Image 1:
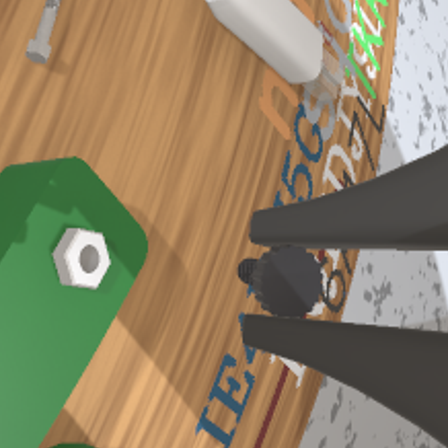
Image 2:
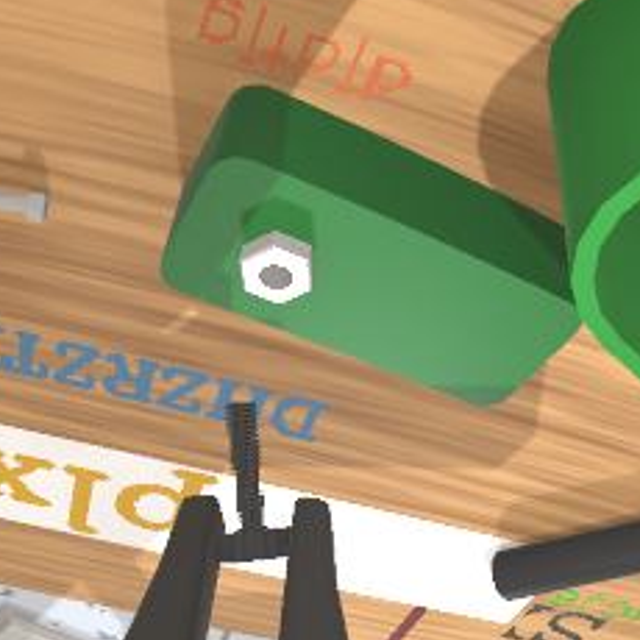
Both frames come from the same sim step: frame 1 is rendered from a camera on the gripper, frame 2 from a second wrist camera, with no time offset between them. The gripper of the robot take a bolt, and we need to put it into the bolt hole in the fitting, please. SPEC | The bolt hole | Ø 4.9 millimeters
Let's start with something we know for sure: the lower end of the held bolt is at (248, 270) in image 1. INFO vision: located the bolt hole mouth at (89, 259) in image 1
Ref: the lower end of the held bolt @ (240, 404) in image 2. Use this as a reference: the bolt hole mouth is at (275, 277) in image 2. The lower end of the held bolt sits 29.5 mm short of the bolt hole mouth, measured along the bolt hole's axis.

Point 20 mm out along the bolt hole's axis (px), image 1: (173, 262)
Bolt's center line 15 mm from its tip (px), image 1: (283, 280)
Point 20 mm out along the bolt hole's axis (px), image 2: (258, 384)
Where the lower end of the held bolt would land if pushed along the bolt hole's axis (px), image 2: (269, 237)
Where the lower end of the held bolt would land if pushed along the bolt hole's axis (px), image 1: (118, 263)
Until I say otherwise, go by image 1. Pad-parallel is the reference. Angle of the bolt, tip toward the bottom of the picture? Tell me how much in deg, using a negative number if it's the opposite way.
-8
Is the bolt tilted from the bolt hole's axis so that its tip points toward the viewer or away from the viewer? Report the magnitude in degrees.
Away, 35°
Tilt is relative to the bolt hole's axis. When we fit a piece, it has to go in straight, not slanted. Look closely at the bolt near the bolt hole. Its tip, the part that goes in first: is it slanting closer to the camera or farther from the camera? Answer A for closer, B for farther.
B
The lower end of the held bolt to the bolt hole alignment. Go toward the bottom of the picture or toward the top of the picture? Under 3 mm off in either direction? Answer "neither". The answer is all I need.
neither
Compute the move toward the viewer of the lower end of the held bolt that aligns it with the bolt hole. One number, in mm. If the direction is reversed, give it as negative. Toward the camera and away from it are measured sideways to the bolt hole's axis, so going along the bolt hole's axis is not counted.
7.5
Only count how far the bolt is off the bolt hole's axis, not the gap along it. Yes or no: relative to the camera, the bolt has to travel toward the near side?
Yes
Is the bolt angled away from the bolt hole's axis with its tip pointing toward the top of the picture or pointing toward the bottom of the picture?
Up
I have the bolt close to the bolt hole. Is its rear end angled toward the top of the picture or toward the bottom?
Bottom
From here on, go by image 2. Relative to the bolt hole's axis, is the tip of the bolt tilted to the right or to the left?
Left
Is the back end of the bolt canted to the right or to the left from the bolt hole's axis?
Right
